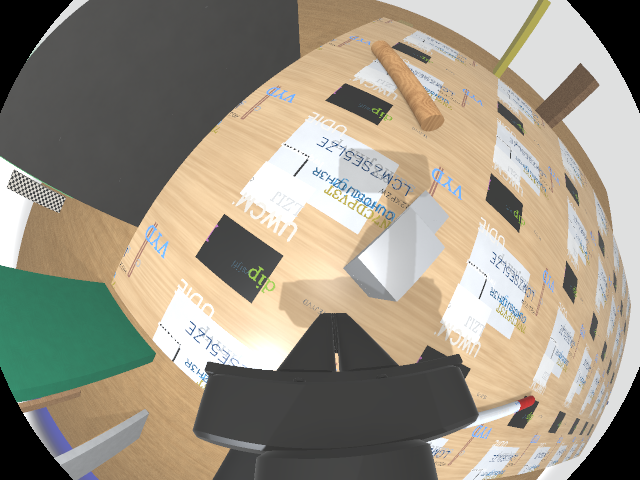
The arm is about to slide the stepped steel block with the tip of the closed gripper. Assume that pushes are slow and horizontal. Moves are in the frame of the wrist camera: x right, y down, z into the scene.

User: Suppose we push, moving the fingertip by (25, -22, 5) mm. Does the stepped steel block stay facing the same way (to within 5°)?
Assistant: Yes

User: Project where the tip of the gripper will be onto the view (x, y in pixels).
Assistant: (374, 276)

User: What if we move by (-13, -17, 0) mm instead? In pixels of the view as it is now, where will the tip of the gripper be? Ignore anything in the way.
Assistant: (311, 287)

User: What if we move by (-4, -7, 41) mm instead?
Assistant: (324, 287)

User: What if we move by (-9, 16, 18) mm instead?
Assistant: (318, 327)
